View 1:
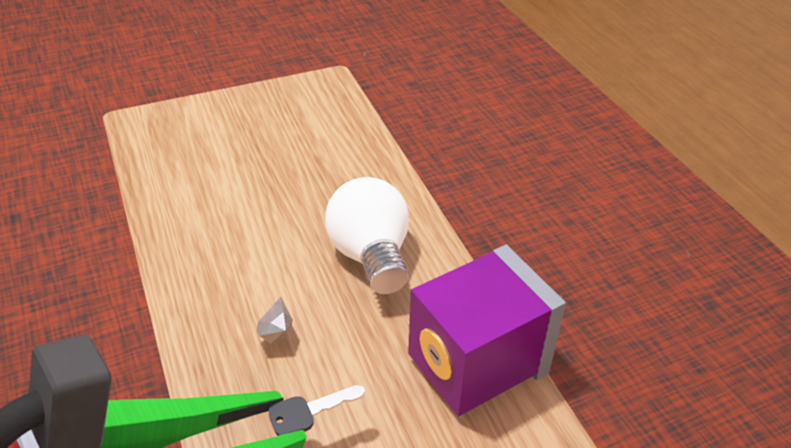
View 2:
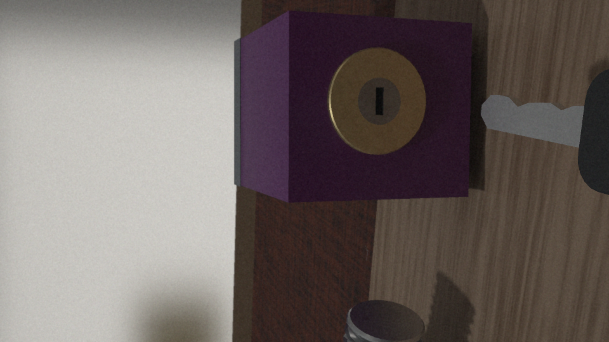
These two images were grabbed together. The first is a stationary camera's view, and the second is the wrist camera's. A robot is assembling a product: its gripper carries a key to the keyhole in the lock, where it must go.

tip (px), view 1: [364, 389]
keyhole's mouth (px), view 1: [434, 354]
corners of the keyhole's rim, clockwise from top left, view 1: [430, 348], [438, 358], [438, 361], [430, 351]
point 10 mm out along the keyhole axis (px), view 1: [419, 362]
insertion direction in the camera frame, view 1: [0.85, -0.35, 0.40]
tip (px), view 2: [485, 109]
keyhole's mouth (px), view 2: [379, 101]
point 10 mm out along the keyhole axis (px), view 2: [395, 99]
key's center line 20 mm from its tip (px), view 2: [544, 119]
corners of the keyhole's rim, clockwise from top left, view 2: [375, 87], [383, 87], [383, 115], [375, 115]
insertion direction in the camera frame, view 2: [-0.32, -0.06, 0.94]
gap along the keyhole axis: 44.2 mm
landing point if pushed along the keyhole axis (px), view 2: [396, 114]
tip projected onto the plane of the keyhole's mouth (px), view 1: [430, 356]

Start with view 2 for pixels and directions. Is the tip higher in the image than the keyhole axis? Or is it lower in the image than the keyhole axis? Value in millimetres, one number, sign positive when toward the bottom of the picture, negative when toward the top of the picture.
+4.2

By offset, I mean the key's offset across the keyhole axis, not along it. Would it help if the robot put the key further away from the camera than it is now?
No

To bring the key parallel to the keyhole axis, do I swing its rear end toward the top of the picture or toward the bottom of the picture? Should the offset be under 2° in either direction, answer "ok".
up

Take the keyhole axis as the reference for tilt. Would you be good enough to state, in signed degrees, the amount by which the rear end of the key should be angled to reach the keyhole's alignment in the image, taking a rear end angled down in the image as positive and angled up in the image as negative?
-7°

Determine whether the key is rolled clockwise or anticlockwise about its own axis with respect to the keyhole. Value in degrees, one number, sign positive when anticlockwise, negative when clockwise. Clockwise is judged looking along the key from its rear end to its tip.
0

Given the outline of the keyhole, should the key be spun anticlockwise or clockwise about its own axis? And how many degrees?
0°
